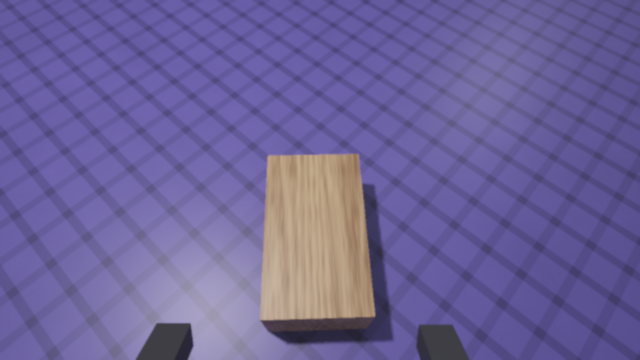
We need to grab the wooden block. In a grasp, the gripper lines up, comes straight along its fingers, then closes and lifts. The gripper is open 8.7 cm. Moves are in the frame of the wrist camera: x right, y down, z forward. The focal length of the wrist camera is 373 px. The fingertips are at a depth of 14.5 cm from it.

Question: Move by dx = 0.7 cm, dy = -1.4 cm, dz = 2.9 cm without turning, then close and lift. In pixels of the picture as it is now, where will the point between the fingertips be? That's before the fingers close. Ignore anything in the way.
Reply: (323, 278)

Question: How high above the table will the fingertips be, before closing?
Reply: 3.8 cm

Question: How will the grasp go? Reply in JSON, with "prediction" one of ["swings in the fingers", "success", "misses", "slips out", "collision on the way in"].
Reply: {"prediction": "misses"}

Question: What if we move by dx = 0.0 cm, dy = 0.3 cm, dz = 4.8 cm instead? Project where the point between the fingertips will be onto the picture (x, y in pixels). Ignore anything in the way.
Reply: (308, 301)

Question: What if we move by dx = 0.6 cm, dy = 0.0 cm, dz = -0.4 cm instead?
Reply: (320, 338)

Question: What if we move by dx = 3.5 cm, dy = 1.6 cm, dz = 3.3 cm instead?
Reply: (382, 338)

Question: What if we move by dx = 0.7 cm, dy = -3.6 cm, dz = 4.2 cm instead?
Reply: (322, 228)
